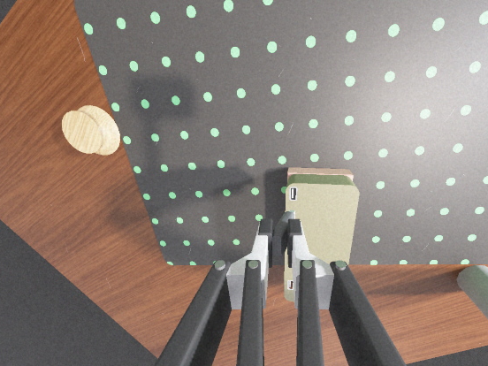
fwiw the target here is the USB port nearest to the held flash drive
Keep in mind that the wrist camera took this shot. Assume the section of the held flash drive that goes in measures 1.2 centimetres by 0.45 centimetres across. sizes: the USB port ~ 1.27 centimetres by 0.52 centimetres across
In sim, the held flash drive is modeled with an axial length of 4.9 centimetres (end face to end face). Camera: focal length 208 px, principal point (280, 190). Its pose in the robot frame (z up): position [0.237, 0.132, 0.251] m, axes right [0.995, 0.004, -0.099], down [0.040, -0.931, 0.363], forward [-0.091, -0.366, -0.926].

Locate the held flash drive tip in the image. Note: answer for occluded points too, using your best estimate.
(292, 217)
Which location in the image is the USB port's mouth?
(293, 193)
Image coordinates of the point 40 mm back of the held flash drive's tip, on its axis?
(280, 239)
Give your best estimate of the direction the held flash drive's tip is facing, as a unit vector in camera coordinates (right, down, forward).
[0.24, -0.23, 0.94]
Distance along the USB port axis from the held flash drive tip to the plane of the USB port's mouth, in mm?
Unclear at this size: roughly 37 to 59 mm. A closer look would help.
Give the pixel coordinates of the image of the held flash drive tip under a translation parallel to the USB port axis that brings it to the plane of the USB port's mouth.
(294, 196)
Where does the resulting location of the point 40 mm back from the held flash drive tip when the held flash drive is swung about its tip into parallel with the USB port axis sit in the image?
(289, 247)
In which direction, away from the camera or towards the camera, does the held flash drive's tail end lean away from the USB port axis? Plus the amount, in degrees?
towards, 7 deg
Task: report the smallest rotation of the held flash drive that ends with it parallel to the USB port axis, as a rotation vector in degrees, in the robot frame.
[7, 9, 0]
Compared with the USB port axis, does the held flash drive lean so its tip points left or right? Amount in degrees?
right, 9 deg
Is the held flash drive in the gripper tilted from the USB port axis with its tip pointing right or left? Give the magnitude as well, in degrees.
right, 9 deg
